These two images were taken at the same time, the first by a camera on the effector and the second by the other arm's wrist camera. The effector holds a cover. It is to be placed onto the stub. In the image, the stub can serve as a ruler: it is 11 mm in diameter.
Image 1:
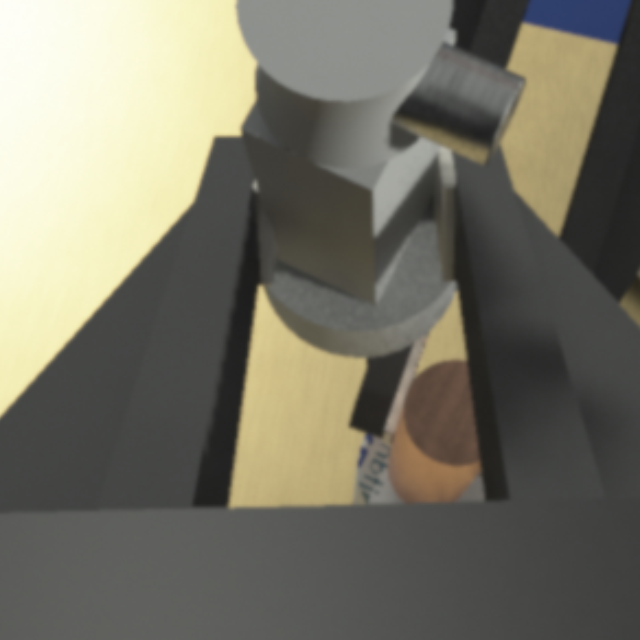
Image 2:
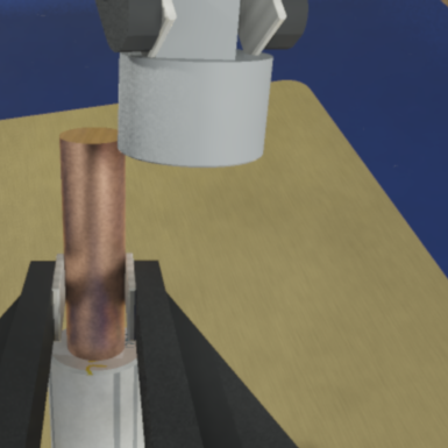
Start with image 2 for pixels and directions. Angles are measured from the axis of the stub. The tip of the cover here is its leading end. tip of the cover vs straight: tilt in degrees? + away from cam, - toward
-3°
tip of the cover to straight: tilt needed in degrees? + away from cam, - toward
+3°
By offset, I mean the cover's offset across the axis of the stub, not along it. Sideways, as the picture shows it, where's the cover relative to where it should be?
Too far right
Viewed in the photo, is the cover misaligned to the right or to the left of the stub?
Right
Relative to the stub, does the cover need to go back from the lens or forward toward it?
Back from the lens, 11.4 mm.
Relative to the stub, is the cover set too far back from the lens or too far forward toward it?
Too far forward toward the lens, 11.4 mm.
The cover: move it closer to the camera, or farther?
Farther
